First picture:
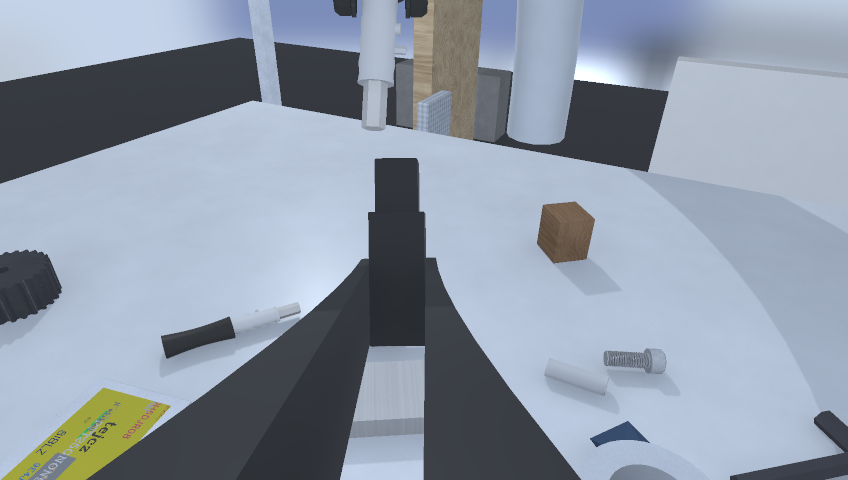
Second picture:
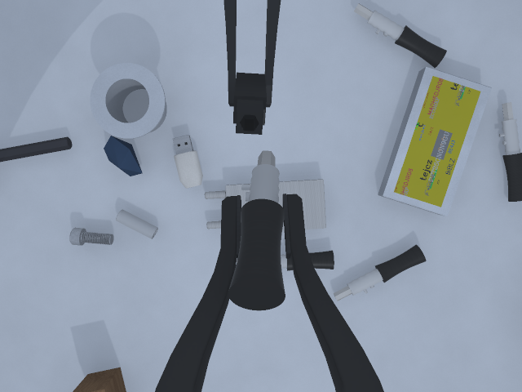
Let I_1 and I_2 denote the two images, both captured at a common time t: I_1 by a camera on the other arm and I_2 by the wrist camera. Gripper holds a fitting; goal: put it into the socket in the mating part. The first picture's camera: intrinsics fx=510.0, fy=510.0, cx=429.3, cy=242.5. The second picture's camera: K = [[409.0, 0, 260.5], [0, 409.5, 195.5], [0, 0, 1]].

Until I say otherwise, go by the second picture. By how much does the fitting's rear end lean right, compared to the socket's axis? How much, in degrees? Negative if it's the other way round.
-4

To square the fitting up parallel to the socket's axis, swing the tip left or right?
left

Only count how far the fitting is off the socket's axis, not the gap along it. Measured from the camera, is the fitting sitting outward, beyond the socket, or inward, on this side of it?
Outward

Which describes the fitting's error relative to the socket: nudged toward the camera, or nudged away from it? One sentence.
It's nudged away from the camera.

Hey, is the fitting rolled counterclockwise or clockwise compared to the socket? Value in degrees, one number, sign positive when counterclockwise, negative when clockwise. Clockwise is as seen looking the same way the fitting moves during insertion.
3
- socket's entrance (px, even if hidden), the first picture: [397, 160]
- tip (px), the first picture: [373, 128]
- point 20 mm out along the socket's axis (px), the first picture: [396, 81]
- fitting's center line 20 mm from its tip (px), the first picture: [377, 55]
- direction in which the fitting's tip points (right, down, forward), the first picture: [-0.05, 1.00, 0.00]
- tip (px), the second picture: [266, 157]
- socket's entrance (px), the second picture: [249, 123]
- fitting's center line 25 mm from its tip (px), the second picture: [264, 193]
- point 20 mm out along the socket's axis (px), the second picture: [249, 145]
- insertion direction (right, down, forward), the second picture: [-0.02, -0.54, 0.84]
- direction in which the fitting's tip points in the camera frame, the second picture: [0.05, -0.56, 0.83]
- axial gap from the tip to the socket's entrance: 0.0101 m
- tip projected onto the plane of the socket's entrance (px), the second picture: [266, 145]
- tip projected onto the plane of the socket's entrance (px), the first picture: [373, 165]

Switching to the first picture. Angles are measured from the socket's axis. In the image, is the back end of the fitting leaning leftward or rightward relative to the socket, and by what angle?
Rightward, 4°

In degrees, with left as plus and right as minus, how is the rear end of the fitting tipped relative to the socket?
-4°
